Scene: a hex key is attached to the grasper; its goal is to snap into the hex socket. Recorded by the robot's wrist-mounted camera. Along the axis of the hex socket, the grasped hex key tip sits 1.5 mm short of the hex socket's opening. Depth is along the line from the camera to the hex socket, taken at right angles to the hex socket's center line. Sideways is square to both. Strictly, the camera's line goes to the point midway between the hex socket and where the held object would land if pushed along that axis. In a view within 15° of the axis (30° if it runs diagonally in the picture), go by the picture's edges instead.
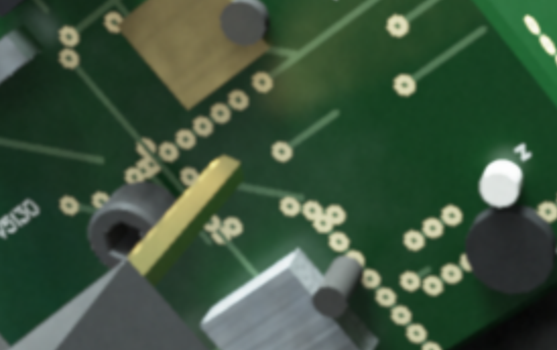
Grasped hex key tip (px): [228, 171]
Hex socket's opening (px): [124, 241]
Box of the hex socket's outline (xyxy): [106, 223, 143, 259]
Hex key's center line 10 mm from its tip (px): [179, 227]
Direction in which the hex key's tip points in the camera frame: [0.17, -0.34, 0.93]
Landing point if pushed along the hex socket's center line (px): [235, 163]

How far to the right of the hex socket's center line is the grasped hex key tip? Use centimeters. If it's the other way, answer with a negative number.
0.25

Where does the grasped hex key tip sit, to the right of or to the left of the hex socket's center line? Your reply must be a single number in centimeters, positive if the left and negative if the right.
-0.25

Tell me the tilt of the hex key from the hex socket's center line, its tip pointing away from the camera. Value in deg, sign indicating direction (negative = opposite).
0

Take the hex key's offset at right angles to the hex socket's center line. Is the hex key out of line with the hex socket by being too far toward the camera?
Yes

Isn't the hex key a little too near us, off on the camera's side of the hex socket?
Yes

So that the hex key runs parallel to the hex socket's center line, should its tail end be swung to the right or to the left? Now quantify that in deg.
0°
